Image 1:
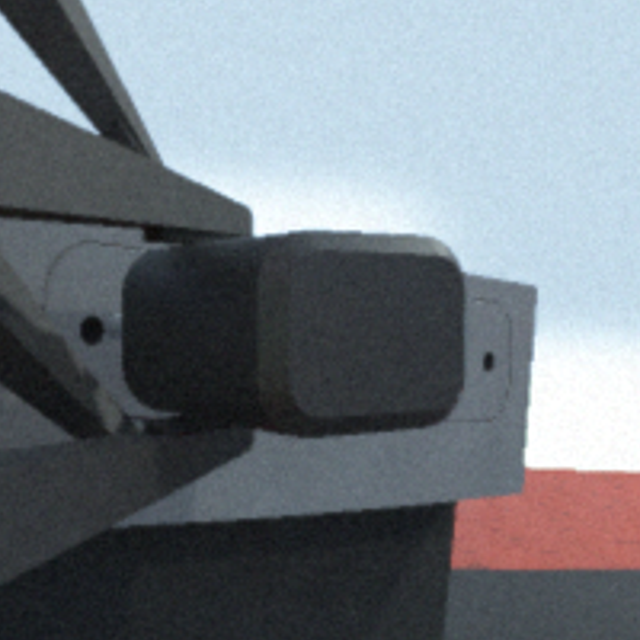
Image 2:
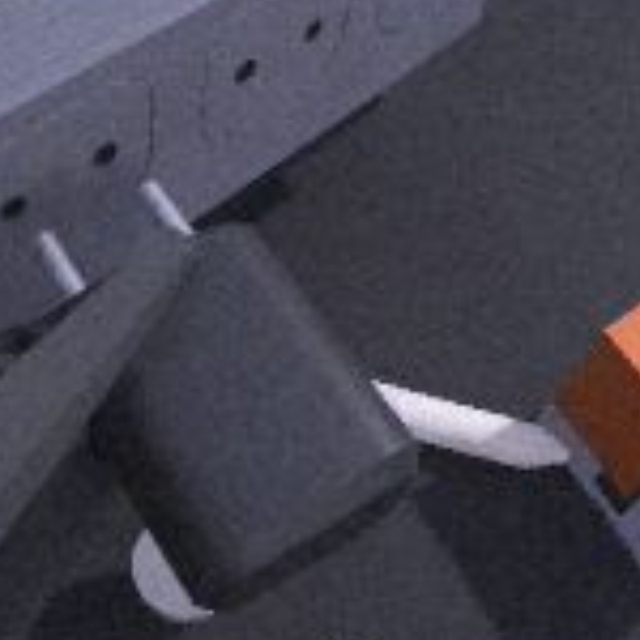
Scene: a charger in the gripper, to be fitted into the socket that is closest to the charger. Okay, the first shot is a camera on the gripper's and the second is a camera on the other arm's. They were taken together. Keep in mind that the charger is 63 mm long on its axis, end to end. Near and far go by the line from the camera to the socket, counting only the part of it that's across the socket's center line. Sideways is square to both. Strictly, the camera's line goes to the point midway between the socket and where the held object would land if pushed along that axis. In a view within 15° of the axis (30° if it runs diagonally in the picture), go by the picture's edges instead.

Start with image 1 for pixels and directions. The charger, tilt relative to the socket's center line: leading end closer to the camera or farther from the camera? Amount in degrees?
10° farther
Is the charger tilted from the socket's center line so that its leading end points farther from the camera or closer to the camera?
Farther
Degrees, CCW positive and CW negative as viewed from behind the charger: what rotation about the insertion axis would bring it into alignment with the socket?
-5°
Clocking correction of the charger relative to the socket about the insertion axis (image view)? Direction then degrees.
CW 5 deg
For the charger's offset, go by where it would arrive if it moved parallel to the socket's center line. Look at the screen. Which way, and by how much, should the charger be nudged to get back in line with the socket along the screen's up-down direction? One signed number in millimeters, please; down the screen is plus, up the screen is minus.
+1.4 mm
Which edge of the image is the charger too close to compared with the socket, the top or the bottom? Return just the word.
top
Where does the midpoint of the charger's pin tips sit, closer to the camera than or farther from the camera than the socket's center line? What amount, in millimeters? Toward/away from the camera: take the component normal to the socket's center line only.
0.4 mm closer
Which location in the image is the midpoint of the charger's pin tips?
(163, 327)
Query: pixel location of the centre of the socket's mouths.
(134, 334)
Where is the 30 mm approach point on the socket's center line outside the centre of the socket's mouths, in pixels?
(236, 339)
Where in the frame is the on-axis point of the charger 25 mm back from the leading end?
(232, 329)
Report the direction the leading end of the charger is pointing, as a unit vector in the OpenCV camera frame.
[-0.48, 0.01, 0.88]
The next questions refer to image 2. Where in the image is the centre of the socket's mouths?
(60, 182)
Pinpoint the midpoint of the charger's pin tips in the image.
(93, 214)
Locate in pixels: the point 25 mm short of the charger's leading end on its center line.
(172, 332)
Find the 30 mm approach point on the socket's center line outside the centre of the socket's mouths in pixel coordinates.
(177, 302)
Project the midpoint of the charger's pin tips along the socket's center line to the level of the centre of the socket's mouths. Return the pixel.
(57, 178)
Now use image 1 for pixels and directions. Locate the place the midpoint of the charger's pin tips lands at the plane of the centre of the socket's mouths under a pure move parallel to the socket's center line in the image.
(133, 326)
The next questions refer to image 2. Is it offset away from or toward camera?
Toward
